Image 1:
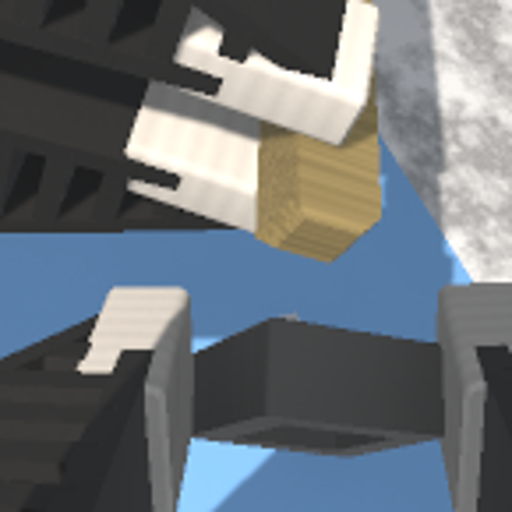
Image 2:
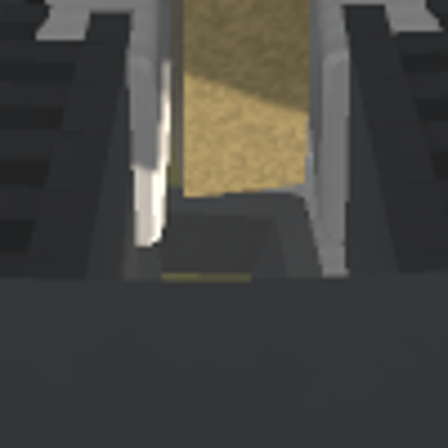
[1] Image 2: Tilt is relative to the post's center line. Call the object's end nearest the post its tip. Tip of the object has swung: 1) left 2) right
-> 2

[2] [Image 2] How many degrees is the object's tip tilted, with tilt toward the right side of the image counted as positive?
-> 14°

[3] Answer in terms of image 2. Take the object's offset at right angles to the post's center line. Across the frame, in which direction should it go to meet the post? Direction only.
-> right

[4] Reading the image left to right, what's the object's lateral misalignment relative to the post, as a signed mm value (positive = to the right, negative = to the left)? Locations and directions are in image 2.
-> -1 mm

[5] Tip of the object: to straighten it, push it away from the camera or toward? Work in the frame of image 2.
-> Away

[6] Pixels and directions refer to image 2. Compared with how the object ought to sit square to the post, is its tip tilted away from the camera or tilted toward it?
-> Toward it

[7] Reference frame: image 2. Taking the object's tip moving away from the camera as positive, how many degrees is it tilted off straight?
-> -2°
